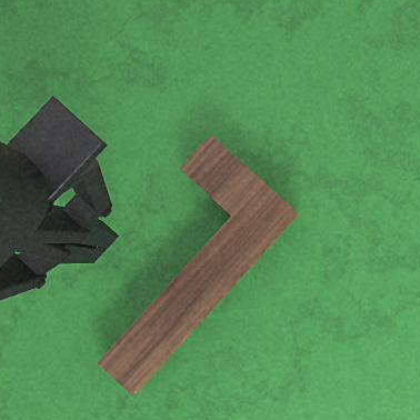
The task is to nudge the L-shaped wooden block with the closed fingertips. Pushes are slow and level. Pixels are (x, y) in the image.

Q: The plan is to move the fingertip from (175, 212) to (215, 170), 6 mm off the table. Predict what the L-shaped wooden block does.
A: It slides, and turns clockwise by about 10° (seen from above).
